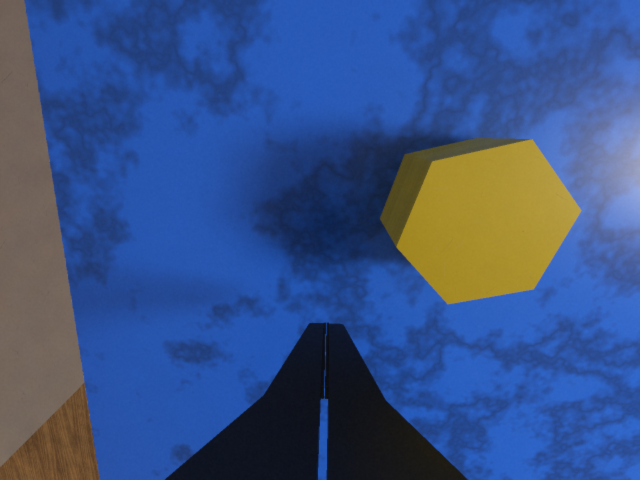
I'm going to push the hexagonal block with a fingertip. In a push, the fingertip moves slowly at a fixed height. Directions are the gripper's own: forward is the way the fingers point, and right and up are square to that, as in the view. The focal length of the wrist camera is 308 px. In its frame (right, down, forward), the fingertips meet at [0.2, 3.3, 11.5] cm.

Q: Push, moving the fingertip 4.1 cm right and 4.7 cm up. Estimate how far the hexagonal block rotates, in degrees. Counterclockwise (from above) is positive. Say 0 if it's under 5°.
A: -18

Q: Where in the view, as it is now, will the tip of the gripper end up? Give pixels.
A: [458, 206]

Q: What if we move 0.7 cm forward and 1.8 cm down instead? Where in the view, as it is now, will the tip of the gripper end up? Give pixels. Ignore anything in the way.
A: [325, 354]
